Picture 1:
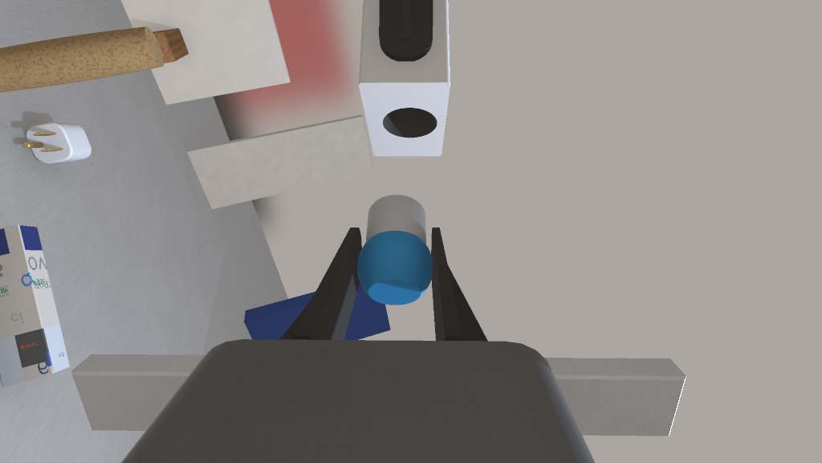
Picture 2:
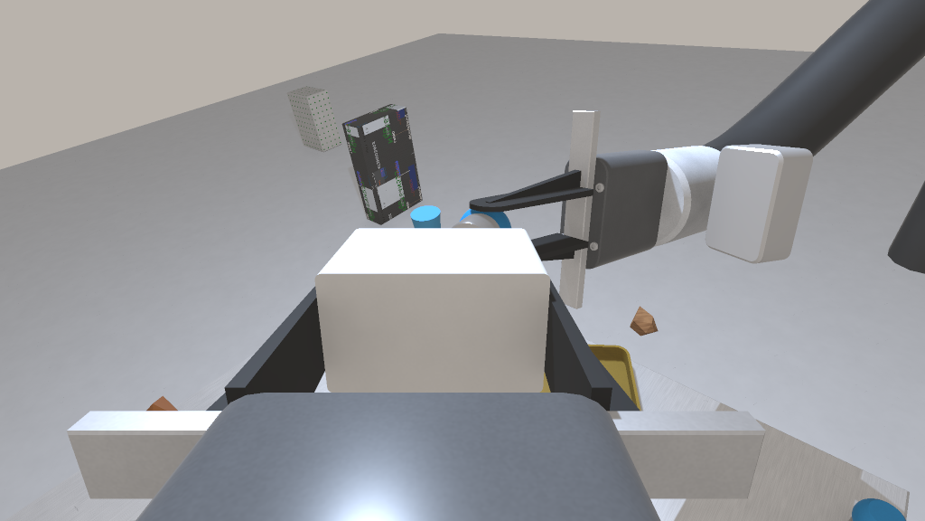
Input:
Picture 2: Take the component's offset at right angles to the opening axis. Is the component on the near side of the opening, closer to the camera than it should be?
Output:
No
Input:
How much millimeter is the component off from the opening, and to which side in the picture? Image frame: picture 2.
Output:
9 mm to the right
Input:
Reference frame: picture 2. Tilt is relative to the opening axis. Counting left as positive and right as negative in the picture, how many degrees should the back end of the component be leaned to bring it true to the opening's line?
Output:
20°
